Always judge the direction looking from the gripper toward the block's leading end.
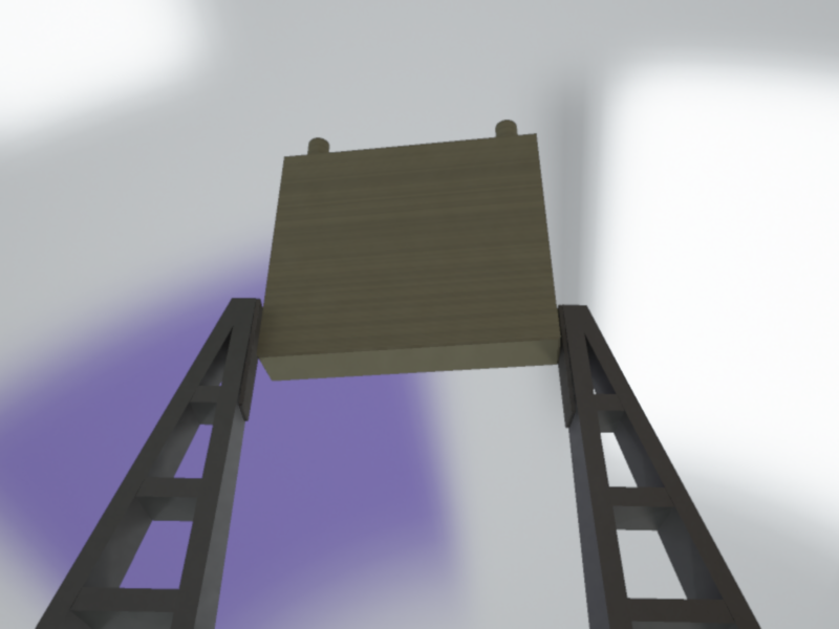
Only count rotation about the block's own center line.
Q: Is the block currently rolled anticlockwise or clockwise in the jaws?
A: Anticlockwise
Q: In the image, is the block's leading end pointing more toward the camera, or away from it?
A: Away
